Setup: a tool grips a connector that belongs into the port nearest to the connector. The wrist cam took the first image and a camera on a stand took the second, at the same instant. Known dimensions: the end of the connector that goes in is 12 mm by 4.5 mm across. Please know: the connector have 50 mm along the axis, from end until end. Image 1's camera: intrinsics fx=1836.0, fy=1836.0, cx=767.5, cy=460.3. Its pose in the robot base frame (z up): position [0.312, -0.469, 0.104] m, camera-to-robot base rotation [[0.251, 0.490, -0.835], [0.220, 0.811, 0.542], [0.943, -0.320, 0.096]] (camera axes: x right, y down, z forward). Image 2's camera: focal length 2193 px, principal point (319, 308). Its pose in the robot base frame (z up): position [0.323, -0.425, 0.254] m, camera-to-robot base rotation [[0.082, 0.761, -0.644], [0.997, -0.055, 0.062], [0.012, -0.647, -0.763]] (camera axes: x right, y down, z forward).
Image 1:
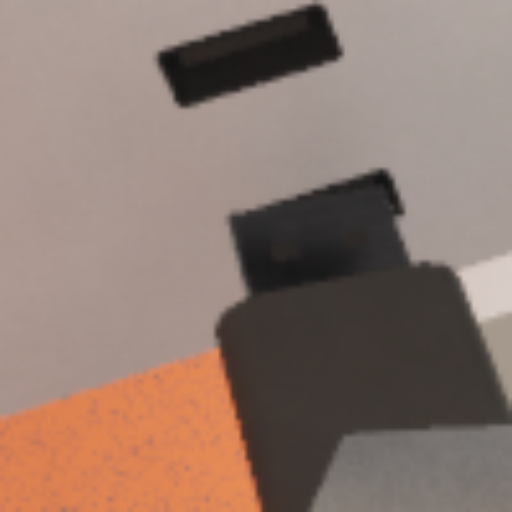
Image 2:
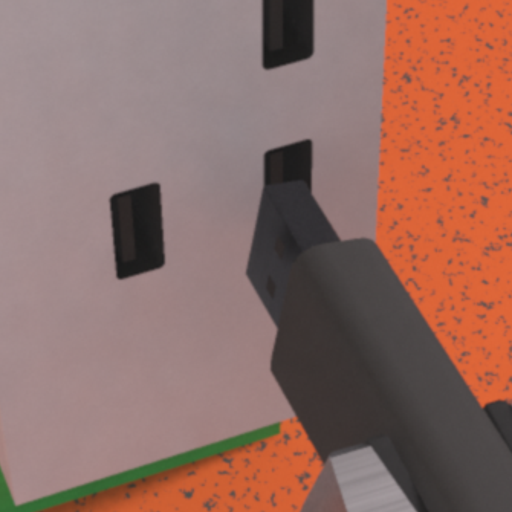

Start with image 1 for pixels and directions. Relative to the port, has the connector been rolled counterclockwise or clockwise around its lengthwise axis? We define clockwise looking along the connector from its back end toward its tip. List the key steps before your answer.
Across its tip, its midline runs from (230, 234) to (385, 205)
Matched to the port, that would run from (234, 246) to (382, 193)
So it's rolled about 11° clockwise
Final answer: Clockwise
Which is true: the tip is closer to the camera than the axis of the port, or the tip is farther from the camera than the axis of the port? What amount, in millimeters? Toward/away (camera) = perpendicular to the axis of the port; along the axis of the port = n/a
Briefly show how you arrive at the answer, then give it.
Image 1: tip at (309, 219), port at (320, 215)
Image 2: tip at (273, 226), port at (288, 188)
Let g be the gap along the axis, d the offset away from image 1's camera, and s the offset to the right in image 1
s ≈ -1.0 mm
In image 1 it looks 0.1 mm out along the axis: 0.64 g + 0.77 d = 0.1
In image 2 it looks -3.1 mm across the axis (right is positive): 0.89 d + 0.46 s = -3.1
Solving: g = 3.7 mm, d = -3.0 mm
Final answer: Closer, 3.0 mm
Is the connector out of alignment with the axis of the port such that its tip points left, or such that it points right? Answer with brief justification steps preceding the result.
Tip at (309, 219)
20 mm back along its center line: (366, 396)
If it were straight, that would be at (350, 397)
The difference has a component of 15.6 px right
At about 14.38 px/mm, that's 15.6 / 14.38 = 1.1 mm
Its back end leans asin(1.1 / 20) = 3° that way, so its tip points left
Final answer: Left
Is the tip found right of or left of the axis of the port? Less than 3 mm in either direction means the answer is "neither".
neither
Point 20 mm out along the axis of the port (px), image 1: (362, 386)
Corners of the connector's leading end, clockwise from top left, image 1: (226, 212), (382, 182), (388, 226), (235, 256)
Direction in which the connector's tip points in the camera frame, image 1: [-0.36, -0.71, 0.61]
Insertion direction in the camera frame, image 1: [-0.31, -0.71, 0.63]
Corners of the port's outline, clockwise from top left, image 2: (263, 151), (312, 137), (311, 223), (264, 237)
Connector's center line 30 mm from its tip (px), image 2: (399, 436)
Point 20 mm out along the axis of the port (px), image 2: (364, 328)
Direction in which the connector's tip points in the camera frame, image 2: [-0.40, -0.67, 0.63]
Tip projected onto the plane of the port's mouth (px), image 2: (259, 200)
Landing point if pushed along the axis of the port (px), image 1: (301, 188)
